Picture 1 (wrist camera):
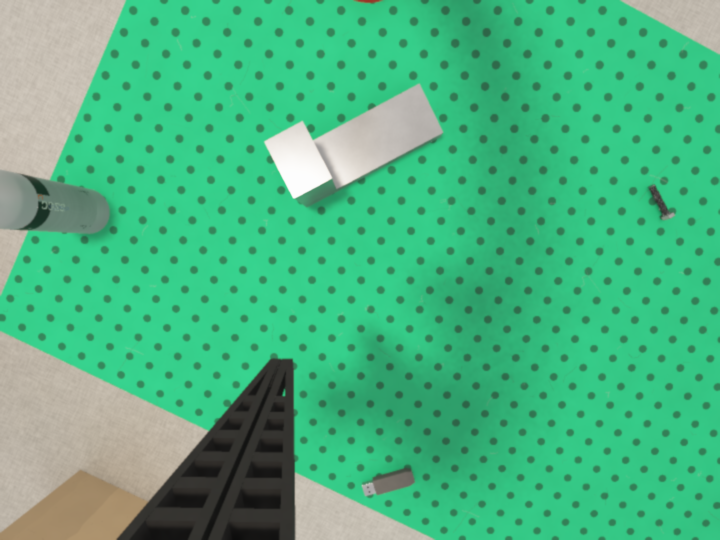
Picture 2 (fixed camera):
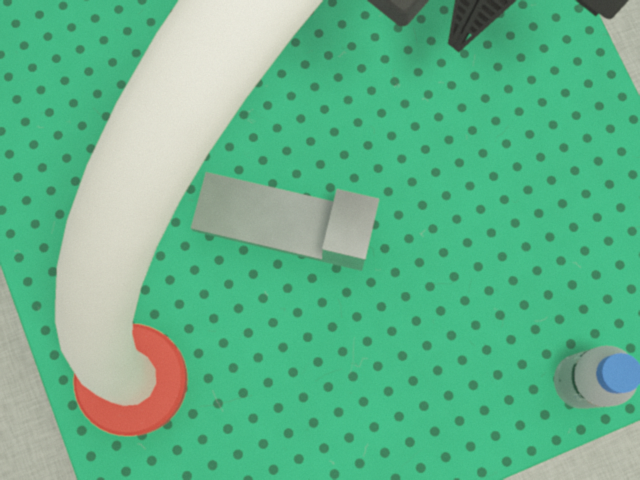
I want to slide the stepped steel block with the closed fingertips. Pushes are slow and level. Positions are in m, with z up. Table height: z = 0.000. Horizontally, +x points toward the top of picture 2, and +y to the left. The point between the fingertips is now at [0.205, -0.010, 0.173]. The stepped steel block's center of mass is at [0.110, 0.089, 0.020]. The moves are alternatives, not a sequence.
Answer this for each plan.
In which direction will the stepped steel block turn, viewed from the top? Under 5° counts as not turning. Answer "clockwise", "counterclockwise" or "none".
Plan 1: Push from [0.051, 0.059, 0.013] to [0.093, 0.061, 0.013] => counterclockwise
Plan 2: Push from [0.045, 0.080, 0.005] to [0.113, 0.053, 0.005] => counterclockwise
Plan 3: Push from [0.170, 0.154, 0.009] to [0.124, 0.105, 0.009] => counterclockwise
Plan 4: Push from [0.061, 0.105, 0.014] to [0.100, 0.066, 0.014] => counterclockwise
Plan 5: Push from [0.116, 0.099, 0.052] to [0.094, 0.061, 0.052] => none
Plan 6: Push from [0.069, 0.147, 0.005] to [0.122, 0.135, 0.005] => clockwise
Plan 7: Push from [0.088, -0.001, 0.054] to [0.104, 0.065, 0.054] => none
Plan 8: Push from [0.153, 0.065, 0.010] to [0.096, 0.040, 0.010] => clockwise
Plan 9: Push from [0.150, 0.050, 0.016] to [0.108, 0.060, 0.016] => clockwise
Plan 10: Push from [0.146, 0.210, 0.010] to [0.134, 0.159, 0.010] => none
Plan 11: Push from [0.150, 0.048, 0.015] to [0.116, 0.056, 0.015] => clockwise
